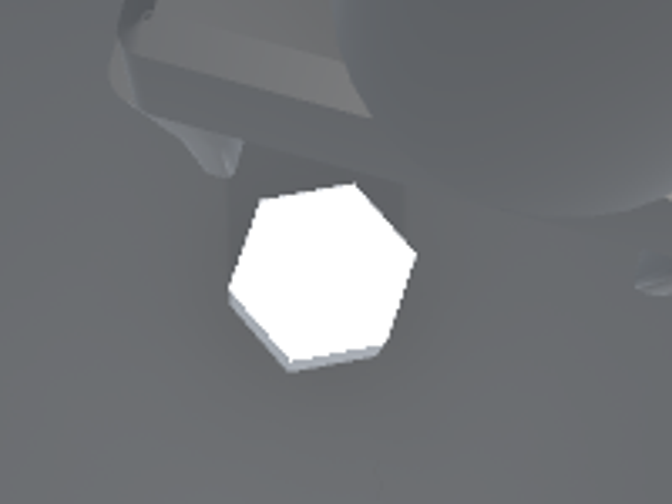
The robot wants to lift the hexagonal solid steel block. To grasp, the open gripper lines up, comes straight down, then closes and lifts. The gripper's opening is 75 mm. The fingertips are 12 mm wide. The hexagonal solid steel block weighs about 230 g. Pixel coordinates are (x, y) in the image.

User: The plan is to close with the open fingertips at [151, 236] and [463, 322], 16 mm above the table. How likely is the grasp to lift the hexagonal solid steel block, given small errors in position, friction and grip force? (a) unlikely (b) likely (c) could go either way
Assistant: b
